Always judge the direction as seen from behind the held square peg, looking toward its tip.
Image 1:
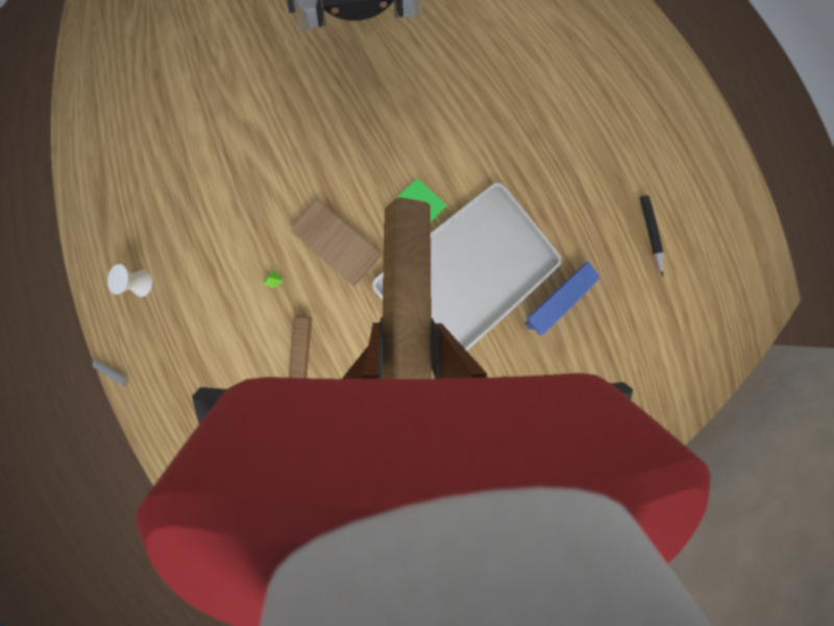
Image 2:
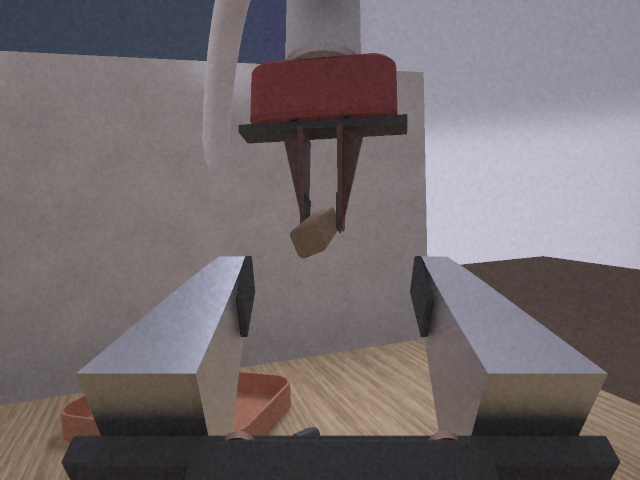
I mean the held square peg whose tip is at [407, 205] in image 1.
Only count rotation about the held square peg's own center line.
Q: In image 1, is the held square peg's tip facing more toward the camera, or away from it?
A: Away
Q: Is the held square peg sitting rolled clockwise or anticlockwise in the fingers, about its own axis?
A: Clockwise
